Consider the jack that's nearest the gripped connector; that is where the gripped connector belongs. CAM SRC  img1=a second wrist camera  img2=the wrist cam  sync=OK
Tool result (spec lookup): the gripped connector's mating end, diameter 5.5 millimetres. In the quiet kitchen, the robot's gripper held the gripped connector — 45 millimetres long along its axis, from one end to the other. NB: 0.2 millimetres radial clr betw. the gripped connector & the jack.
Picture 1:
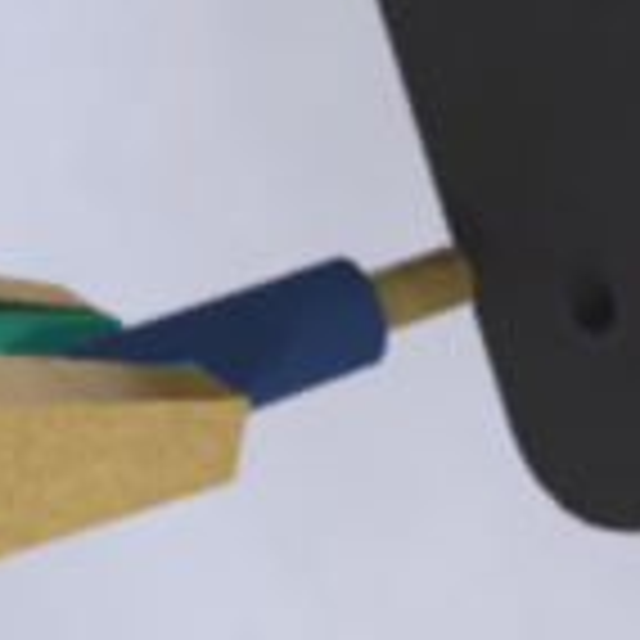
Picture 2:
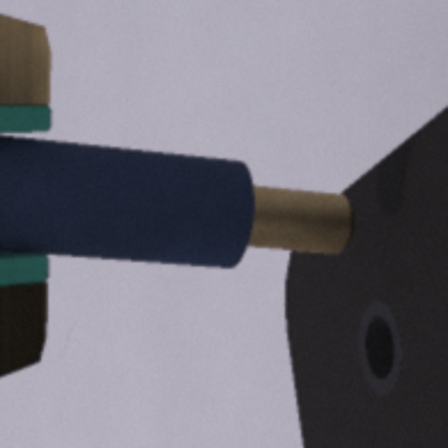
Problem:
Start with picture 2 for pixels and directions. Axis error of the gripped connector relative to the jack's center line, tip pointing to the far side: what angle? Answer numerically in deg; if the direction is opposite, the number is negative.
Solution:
0
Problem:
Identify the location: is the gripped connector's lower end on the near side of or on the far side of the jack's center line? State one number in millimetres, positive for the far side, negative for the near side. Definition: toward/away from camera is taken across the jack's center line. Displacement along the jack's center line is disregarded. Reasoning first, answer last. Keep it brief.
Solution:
Picture 2: tip at (345, 224), jack at (380, 347)
Picture 1: tip at (462, 272), jack at (589, 302)
Let g be the gap along the axis, d the offset away from picture 2's camera, and s the offset downward in picture 2
s ≈ -11.3 mm
In picture 2 it looks 2.3 mm out along the axis: 0.89 g + 0.45 d + 0.02 s = 2.3
In picture 1 it looks -6.9 mm across the axis (down is positive): 0.89 d + 0.46 s = -6.9
Solving: g = 3.8 mm, d = -1.9 mm
So: -1.9
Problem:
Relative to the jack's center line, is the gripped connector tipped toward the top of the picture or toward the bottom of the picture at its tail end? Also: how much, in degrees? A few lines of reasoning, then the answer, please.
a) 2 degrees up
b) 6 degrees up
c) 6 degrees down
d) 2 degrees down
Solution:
Tip at (345, 224)
30 mm back along its center line: (22, 194)
If it were straight, that would be at (21, 232)
The difference has a component of 37.5 px toward the top of the picture
At about 12.01 px/mm, that's 37.5 / 12.01 = 3.1 mm
Its tail end leans asin(3.1 / 30) = 6° that way, so its tip points toward the bottom of the picture
So: b
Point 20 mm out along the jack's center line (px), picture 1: (405, 387)
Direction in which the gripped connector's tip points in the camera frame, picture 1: [0.82, -0.28, 0.50]
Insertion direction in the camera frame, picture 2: [0.91, 0.02, 0.41]
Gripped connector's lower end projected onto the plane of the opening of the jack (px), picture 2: (383, 223)
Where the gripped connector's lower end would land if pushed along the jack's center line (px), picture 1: (495, 258)
